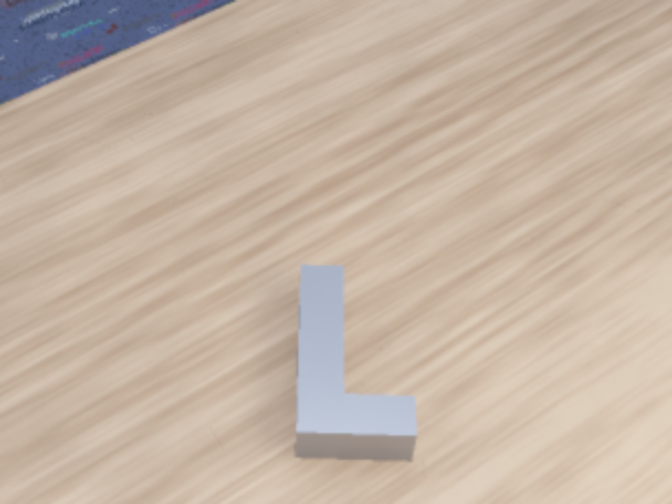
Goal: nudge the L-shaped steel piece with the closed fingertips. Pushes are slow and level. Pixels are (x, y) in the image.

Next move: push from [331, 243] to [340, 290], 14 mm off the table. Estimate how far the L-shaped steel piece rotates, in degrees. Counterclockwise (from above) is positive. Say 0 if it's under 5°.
0
